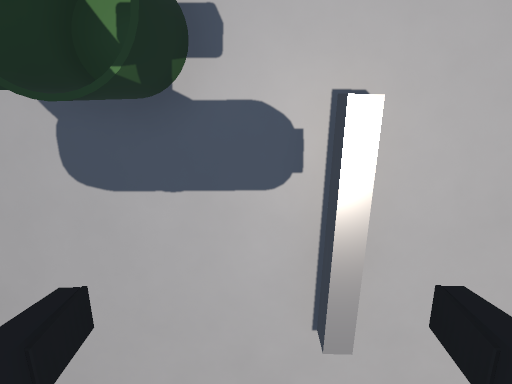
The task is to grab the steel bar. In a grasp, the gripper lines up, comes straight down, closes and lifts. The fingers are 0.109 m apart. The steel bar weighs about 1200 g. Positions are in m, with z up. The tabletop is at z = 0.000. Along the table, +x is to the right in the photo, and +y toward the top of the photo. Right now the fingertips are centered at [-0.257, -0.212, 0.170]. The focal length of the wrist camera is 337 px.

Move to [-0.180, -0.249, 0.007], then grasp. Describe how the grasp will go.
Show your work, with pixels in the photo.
Open fingertips: [286, 224] and [421, 224]
Their height above the table: 0.007 m
Way in: clear.
The fingers overlap it by 0.023 m from their tips.
Width at the pads: 0.024 m
Once gripped, the pads press on it head-on.
Weight: about 1200 g
Center of mass: [345, 231], 0.002 m horizontally from the middle of where it's gripped
The pads can hold that.
Answer: It's held firmly, and lifts cleanly.

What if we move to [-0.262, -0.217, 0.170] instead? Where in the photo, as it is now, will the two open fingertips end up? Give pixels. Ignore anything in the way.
[76, 318] and [412, 317]

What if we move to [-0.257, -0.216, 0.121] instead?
[142, 250] and [378, 249]

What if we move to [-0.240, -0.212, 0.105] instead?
[185, 229] and [401, 228]

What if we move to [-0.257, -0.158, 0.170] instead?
[64, 135] and [460, 131]
